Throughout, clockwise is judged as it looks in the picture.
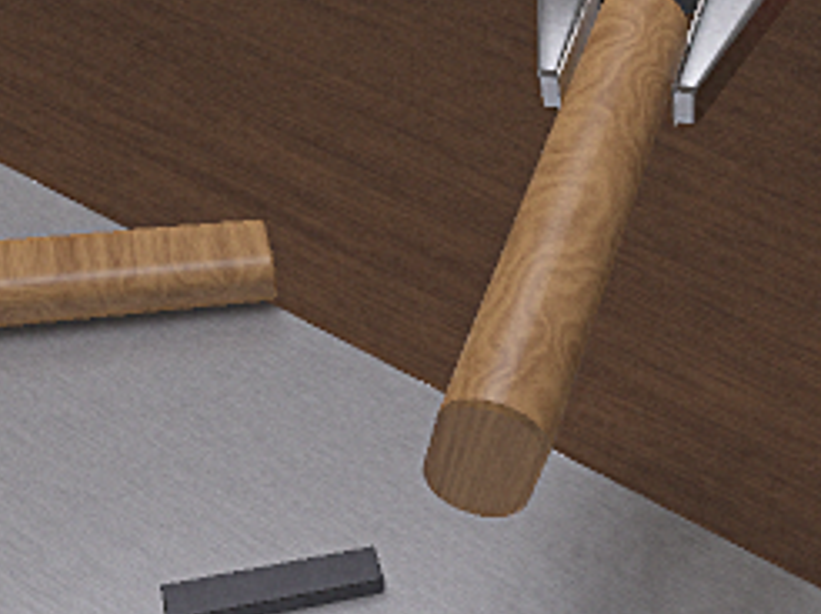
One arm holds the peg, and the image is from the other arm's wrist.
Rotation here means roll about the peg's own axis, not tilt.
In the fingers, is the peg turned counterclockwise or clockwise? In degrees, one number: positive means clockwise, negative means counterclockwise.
20
